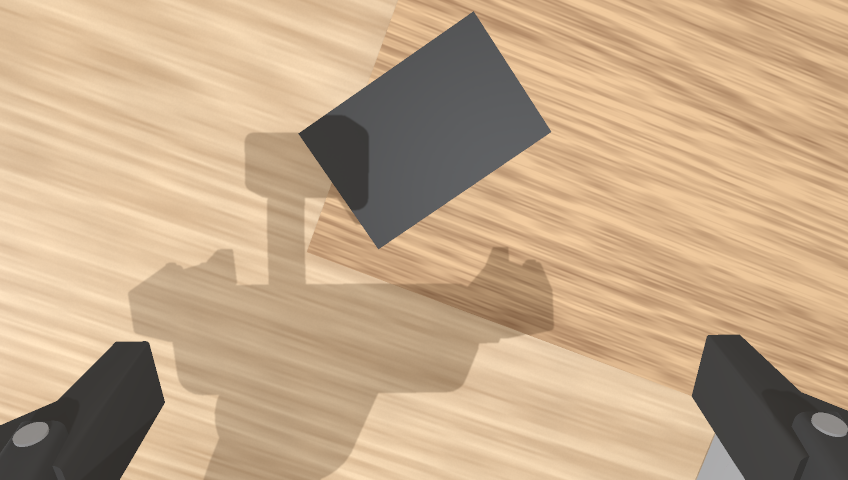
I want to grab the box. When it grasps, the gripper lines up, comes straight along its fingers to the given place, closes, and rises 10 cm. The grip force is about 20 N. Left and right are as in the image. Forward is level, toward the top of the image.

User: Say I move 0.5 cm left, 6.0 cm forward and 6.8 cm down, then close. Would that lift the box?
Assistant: Yes.

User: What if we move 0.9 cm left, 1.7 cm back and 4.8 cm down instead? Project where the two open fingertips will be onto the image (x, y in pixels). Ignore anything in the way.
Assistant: (207, 375) and (584, 370)

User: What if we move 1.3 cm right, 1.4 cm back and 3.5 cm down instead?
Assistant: (268, 379) and (680, 374)

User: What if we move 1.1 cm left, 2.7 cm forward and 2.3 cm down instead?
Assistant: (152, 227) and (612, 223)
